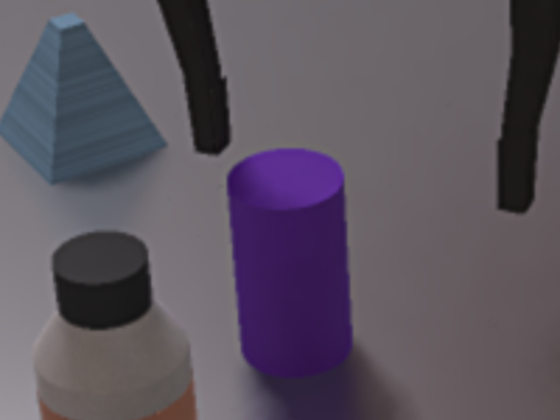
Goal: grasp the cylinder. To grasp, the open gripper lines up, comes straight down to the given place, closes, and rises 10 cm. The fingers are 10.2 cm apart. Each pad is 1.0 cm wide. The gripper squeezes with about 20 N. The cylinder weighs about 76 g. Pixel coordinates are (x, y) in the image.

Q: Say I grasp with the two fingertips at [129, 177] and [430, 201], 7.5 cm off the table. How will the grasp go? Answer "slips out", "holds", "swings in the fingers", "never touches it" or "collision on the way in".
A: never touches it
